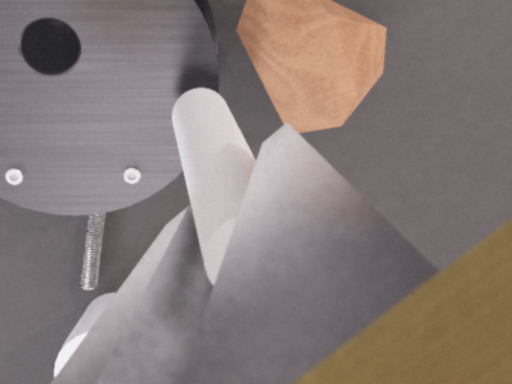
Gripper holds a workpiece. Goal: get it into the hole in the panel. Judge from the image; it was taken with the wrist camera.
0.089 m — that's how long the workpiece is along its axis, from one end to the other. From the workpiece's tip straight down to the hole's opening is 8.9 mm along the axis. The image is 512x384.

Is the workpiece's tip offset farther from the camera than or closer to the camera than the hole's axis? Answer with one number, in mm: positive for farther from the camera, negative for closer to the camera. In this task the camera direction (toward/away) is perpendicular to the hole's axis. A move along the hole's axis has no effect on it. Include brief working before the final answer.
Tip at (200, 116), hole at (49, 48)
Gap along the axis ≈ 8.9 mm
Pushed straight in, it lands at (200, 102)
Its miss has a component of 20.1 px farther from the camera
Scale that way ≈ 3.92 px/mm
Offset = 20.1 / 3.92 = 5.1 mm
Answer: 5.1

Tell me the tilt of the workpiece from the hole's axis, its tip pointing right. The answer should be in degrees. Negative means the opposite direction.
-2

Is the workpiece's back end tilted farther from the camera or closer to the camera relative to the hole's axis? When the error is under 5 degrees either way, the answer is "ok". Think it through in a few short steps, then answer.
Tip at (200, 116)
50 mm back along its center line: (223, 177)
If it were straight, that would be at (201, 218)
The difference has a component of 42.7 px closer to the camera
At about 4.96 px/mm, that's 42.7 / 4.96 = 8.6 mm
Its back end leans asin(8.6 / 50) = 10° that way, so its tip points farther from the camera
Answer: closer
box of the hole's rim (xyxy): [19, 19, 79, 75]
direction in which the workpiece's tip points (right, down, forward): [-0.11, -0.22, 0.97]
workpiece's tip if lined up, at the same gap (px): (43, 60)
